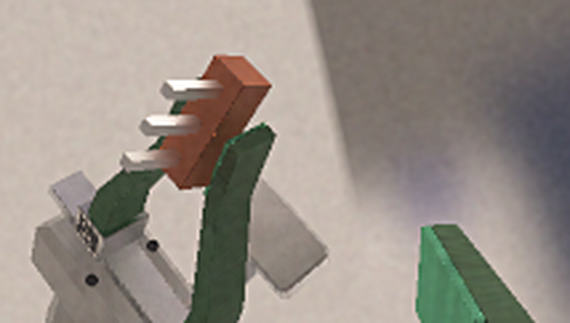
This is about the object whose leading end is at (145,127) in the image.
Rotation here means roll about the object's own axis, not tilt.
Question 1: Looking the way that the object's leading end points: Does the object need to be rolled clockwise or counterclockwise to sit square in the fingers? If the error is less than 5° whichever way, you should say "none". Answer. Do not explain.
counterclockwise
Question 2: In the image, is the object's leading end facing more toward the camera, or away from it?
toward
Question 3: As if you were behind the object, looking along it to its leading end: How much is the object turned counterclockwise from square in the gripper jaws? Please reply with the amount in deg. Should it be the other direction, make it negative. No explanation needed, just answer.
-7
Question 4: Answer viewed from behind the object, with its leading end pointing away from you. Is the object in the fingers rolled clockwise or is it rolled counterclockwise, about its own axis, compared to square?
clockwise
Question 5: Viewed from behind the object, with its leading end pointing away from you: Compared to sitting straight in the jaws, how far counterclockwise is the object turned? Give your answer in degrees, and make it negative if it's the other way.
-7
